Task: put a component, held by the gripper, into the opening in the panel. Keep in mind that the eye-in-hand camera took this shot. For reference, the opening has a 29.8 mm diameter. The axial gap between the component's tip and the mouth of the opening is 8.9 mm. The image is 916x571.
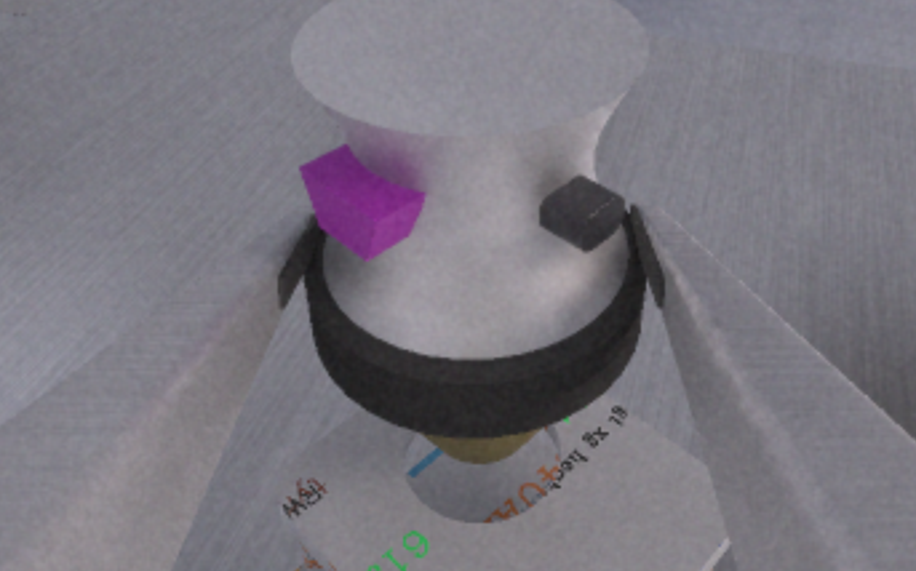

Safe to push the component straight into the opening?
Yes. It's lined up and straight, so push it straight in.
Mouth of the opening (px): (481, 449)
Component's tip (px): (480, 418)
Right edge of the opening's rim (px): (560, 446)
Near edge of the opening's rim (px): (483, 523)
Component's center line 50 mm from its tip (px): (475, 201)
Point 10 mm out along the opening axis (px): (480, 414)
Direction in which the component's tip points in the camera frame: [0.00, 0.84, 0.54]
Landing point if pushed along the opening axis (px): (481, 450)
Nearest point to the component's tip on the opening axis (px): (480, 418)
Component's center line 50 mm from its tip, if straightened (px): (475, 200)
